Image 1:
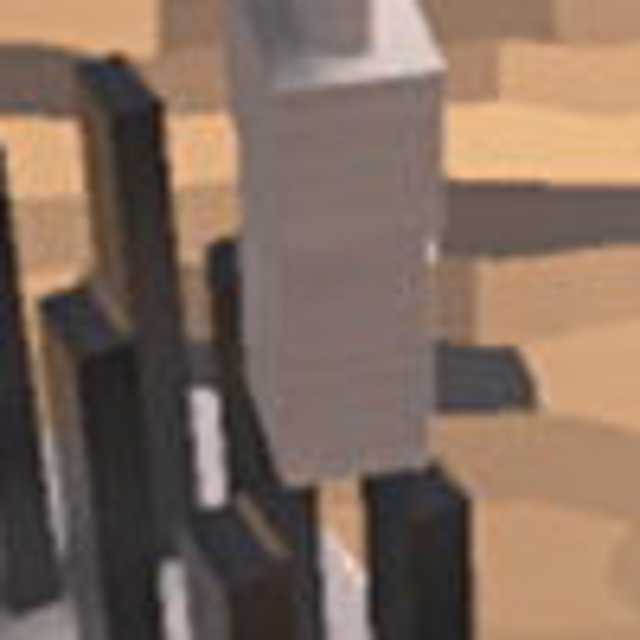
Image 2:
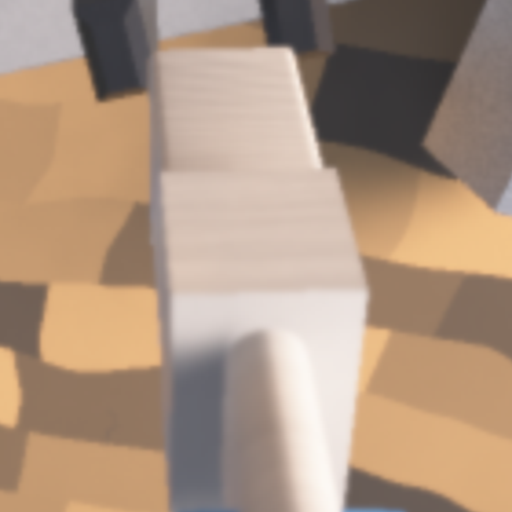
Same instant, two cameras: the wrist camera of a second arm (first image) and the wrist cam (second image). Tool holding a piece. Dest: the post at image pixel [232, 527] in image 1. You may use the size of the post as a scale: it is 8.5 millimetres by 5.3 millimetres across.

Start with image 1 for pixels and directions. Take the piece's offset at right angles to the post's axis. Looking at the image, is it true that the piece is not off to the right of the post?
No
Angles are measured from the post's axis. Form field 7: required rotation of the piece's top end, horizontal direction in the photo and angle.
Left, 2°
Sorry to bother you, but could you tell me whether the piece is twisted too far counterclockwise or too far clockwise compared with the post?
Clockwise
